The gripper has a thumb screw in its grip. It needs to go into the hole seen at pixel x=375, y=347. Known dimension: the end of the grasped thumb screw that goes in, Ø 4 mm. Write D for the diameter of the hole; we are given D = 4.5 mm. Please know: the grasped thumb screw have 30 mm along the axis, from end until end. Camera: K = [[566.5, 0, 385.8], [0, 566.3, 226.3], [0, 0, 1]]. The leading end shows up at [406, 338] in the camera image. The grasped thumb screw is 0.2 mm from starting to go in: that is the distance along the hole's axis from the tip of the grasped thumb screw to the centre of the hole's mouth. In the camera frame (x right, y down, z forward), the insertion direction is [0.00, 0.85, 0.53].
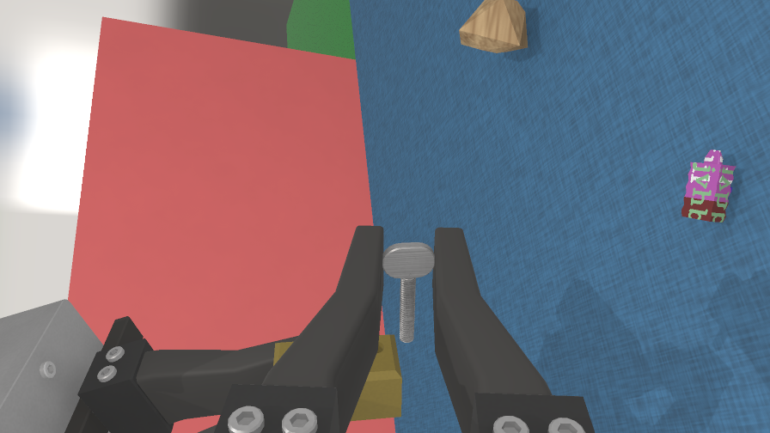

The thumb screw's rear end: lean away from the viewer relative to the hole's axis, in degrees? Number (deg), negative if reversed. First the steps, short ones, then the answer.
Leading end at [406, 338]
20 mm back along its center line: [408, 278]
If it were straight, that would be at [408, 279]
The difference has a component of 0.8 px away from the viewer
At about 2.41 px/mm, that's 0.8 / 2.41 = 0.3 mm
Its rear end leans asin(0.3 / 20) = 1° that way, so its leading end points toward the viewer
Answer: 1
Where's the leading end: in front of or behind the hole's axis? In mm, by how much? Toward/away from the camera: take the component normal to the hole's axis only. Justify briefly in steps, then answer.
Leading end at [406, 338], hole at [375, 347]
Gap along the axis ≈ 0.2 mm
Pushed straight in, it lands at [406, 338]
Its miss has a component of 8.9 px away from the viewer
Scale that way ≈ 2.62 px/mm
Offset = 8.9 / 2.62 = 3.4 mm
Answer: 3.4 mm behind
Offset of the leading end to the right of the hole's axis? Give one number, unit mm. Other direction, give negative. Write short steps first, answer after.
Leading end at [406, 338], hole at [375, 347]
Gap along the axis ≈ 0.2 mm
Pushed straight in, it lands at [406, 338]
Its miss has a component of 30.8 px to the right
Scale that way ≈ 3.73 px/mm
Offset = 30.8 / 3.73 = 8.3 mm
Answer: 8.3
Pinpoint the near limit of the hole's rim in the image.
[375, 353]
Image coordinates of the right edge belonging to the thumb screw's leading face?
[413, 338]
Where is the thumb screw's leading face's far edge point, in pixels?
[406, 333]
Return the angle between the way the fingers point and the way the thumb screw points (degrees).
90
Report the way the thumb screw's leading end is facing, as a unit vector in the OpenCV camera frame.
[0.00, 0.86, 0.51]
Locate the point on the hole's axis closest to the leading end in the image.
[375, 346]
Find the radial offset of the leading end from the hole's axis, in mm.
8.9
